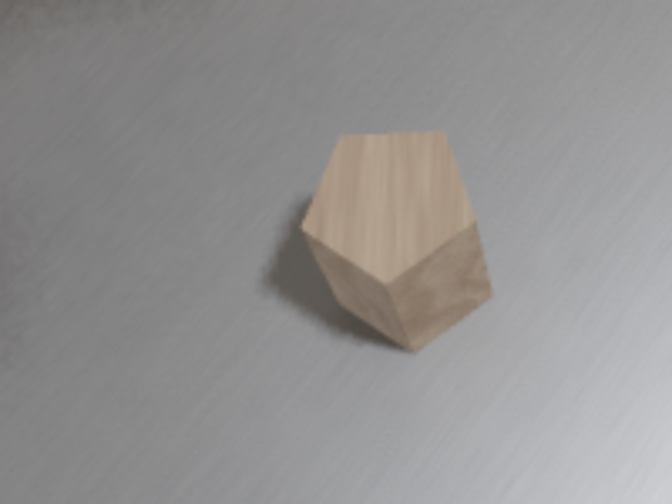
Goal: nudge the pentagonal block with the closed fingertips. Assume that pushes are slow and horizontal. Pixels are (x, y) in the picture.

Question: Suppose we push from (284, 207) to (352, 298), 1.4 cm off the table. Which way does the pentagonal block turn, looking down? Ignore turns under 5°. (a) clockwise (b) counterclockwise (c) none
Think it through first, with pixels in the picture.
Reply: In the picture, it goes mostly down.
The center of mass is at (404, 240). Projected to the push's height, it's at (409, 254).
The push's line passes left of the center of mass.
Pushing down, left of the center of mass, turns it counterclockwise.
Answer: b
